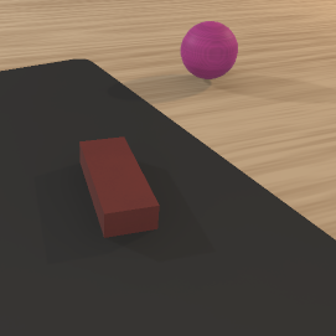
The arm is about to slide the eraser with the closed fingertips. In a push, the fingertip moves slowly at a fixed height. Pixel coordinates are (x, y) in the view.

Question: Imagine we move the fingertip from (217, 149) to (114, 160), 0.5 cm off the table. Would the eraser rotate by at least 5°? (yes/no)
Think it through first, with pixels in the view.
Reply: In the view, it goes mostly left.
The center of mass is at (115, 181).
The push's line passes above the center of mass.
Pushing left, above the center of mass, turns it counterclockwise.
Answer: yes
